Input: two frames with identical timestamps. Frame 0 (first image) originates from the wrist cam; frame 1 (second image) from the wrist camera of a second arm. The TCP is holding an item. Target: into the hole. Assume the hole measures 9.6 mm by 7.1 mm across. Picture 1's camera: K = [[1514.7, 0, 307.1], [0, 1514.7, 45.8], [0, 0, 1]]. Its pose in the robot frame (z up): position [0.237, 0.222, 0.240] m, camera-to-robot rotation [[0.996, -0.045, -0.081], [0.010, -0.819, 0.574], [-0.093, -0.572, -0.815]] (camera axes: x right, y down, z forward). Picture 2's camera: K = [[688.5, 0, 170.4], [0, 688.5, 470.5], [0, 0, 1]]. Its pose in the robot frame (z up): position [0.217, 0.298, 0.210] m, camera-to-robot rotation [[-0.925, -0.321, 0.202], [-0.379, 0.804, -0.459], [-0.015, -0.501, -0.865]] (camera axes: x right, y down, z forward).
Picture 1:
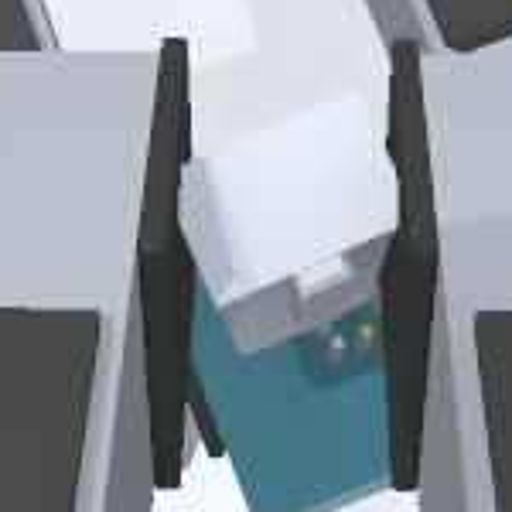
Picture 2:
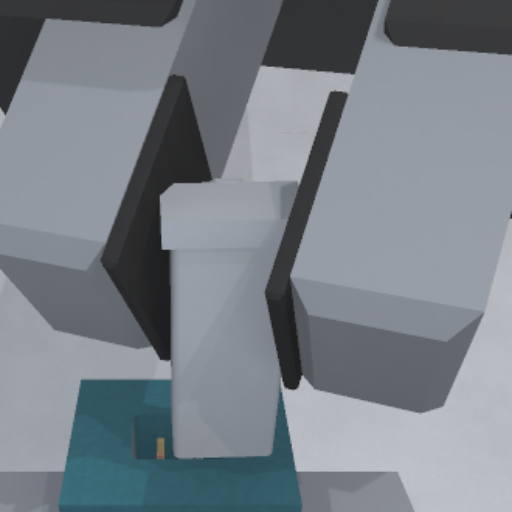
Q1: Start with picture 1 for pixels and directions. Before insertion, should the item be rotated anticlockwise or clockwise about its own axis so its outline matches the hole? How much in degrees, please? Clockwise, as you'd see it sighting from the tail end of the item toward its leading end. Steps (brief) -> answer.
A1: Across its leading end, its midline runs from [220, 310] to [353, 250]
Matched to the hole, that would run from [219, 307] to [354, 253]
So it's rolled about 3° anticlockwise
Answer: Clockwise, 3°
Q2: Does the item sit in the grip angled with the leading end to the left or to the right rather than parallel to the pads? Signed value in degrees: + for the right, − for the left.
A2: 0
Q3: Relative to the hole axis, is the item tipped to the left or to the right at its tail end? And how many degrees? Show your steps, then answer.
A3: Leading end at [287, 280]
20 mm back along its center line: [288, 206]
If it were straight, that would be at [288, 206]
The difference has a component of 0.0 px to the left
At about 20.29 px/mm, that's 0.0 / 20.29 = 0.0 mm
Its tail end leans asin(0.0 / 20) = 0° that way
Answer: 0°
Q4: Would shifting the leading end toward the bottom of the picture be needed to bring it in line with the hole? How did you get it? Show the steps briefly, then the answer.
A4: Leading end at [287, 280], hole at [362, 312]
Gap along the axis ≈ 2.6 mm
Pushed straight in, it lands at [287, 287]
Its miss has a component of 24.6 px toward the top of the picture
Scale that way ≈ 15.81 px/mm
Offset = 24.6 / 15.81 = 1.6 mm
Answer: Yes
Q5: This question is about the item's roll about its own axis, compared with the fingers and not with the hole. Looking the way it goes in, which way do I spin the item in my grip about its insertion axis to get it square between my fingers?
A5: Clockwise
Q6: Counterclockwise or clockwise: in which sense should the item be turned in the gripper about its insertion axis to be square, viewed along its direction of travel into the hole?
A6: Clockwise
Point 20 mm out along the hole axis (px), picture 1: [381, 248]
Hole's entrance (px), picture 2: [180, 435]
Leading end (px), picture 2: [220, 436]
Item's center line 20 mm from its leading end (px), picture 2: [231, 230]
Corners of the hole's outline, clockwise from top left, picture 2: [133, 413], [226, 413], [230, 459], [130, 459]
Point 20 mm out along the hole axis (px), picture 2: [180, 244]
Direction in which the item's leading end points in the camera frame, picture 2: [0.01, 0.73, 0.68]
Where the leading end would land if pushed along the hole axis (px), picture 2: [219, 456]
